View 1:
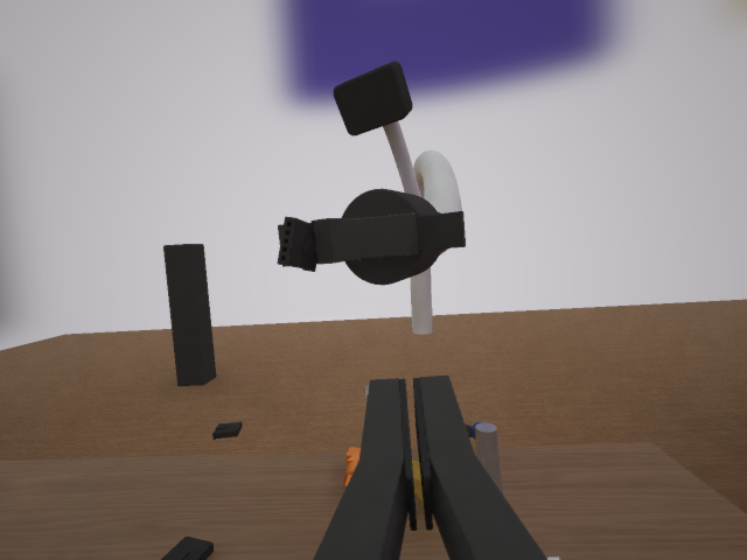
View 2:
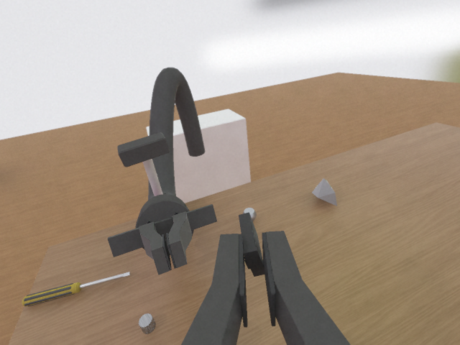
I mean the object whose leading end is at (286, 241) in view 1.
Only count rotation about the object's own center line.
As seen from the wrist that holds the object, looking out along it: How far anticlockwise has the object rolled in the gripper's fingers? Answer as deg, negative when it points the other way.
11
